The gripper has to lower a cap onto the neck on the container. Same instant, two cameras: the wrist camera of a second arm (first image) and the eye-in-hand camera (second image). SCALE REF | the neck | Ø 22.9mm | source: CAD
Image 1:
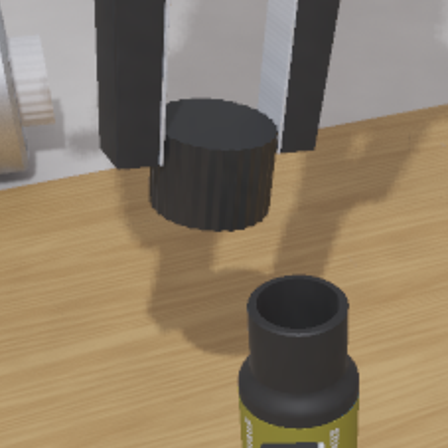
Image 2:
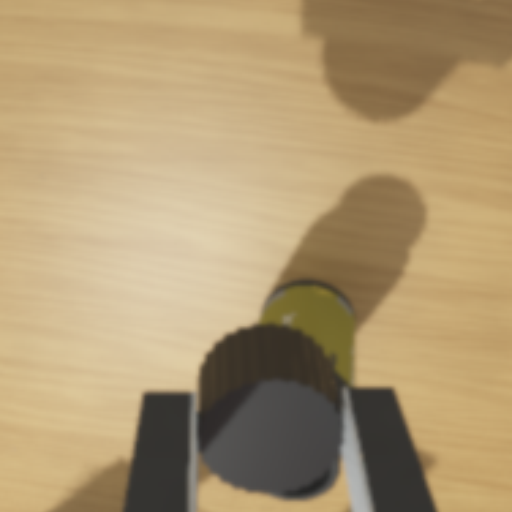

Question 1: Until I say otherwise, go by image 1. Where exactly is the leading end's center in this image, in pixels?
x=209, y=202

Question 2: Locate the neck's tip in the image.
x=298, y=303

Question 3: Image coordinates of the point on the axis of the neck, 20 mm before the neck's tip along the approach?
x=297, y=226

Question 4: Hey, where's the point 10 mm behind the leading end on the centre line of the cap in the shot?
x=212, y=163

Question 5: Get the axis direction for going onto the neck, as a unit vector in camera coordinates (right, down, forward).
[-0.04, 0.75, 0.66]

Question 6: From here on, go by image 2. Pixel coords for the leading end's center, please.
x=265, y=380

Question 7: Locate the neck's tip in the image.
x=292, y=468

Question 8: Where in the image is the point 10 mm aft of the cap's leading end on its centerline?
x=268, y=409

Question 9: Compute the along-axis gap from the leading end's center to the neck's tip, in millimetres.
10

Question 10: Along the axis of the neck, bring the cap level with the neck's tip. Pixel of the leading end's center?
x=269, y=353

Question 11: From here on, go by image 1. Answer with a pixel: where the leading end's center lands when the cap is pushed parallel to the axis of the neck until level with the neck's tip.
x=212, y=239

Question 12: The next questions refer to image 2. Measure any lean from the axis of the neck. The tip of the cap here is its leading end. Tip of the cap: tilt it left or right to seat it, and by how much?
Right by 8°

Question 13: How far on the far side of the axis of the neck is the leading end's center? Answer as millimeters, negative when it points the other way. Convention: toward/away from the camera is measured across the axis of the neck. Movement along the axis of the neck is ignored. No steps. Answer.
-32

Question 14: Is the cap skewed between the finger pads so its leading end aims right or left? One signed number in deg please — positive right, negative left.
0

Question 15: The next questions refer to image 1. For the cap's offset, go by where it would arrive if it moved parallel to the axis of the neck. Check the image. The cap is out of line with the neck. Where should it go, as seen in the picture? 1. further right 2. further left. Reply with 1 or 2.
1
